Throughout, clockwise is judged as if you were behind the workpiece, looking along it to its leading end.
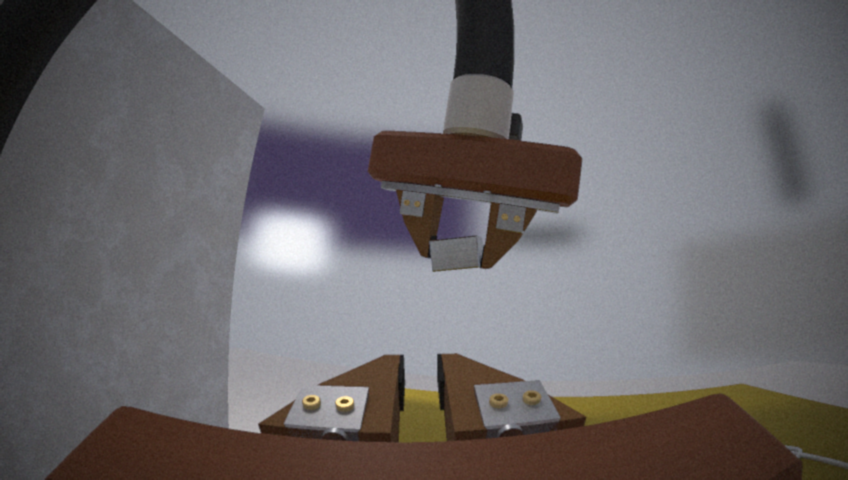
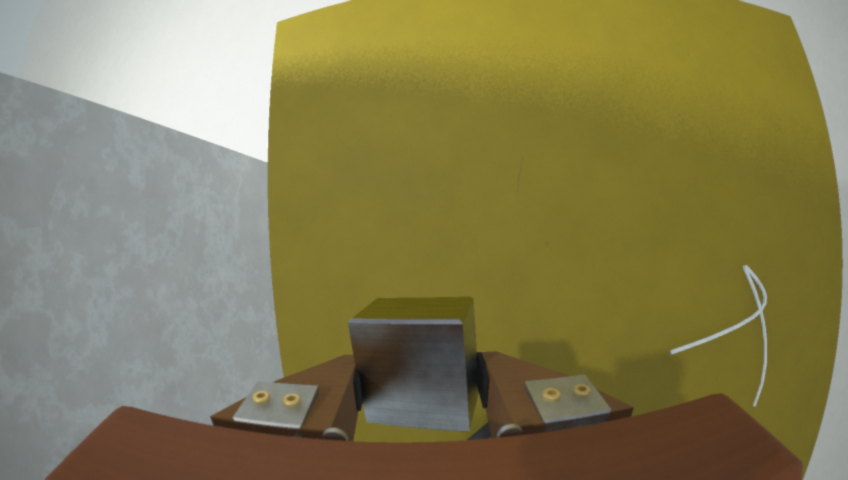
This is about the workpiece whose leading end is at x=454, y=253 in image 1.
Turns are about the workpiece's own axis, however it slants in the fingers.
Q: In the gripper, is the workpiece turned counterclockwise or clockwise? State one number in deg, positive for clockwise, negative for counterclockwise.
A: 16.0
